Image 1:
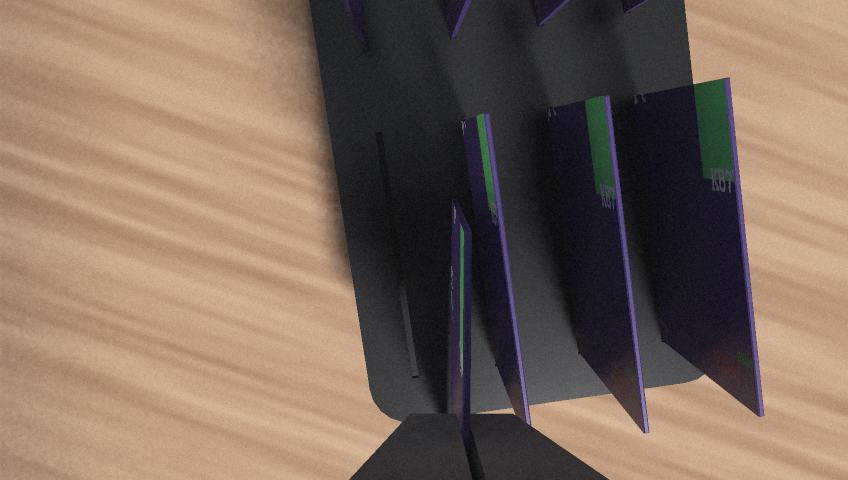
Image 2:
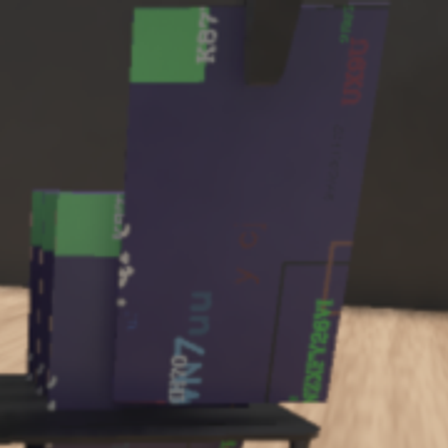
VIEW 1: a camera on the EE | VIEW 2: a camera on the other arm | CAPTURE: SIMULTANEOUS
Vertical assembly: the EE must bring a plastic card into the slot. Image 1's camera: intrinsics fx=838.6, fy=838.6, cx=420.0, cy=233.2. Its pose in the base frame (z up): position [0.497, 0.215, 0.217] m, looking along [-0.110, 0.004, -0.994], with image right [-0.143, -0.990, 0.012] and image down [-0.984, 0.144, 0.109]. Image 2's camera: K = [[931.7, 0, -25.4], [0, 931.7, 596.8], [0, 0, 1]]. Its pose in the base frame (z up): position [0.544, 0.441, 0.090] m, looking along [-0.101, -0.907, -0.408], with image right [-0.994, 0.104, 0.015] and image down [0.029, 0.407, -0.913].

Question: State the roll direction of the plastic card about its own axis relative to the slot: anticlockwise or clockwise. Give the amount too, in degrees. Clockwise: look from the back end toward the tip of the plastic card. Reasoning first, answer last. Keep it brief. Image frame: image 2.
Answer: Across its tip, its midline runs from (118,402) to (321,403)
Matched to the slot, that would run from (120,406) to (315,399)
So it's rolled about 8° clockwise
=> Clockwise, 8 deg
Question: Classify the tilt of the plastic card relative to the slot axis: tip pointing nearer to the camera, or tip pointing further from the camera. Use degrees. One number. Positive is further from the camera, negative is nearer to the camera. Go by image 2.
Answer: 2
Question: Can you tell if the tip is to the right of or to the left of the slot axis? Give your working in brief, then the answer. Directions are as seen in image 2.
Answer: Tip at (219,402), slot at (169,424)
Gap along the axis ≈ 3.1 mm
Pushed straight in, it lands at (217,414)
Its miss has a component of 46.7 px to the right
Scale that way ≈ 4.08 px/mm
Offset = 46.7 / 4.08 = 11.4 mm
=> Right
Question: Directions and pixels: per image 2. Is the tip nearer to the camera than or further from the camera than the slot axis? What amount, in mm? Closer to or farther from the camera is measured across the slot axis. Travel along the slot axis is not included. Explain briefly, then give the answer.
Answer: Tip at (219,402), slot at (169,424)
Gap along the axis ≈ 3.1 mm
Pushed straight in, it lands at (217,414)
Its miss has a component of 13.1 px further from the camera
Scale that way ≈ 0.9 px/mm
Offset = 13.1 / 0.9 = 14.6 mm
=> Further, 14.6 mm
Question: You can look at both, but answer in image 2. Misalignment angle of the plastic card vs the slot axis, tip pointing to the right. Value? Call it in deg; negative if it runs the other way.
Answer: 1
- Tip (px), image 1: (453,323)
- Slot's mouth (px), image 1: (397,257)
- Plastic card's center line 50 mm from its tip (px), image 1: (458,384)
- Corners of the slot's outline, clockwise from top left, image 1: (375,136), (382,135), (418,373), (411,374)
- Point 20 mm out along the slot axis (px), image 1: (395,271)
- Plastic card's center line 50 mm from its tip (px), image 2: (241,189)
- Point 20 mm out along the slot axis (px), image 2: (178,341)
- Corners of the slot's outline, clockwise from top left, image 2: (62,425), (272,423), (274,424), (64,426)
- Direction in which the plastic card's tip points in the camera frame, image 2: [0.01, 0.90, 0.44]
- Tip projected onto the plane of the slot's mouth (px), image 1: (452,320)
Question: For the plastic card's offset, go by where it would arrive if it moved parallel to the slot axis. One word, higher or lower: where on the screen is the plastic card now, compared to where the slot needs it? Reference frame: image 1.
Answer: lower
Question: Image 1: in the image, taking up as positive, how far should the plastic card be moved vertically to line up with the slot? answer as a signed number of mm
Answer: +14.1 mm
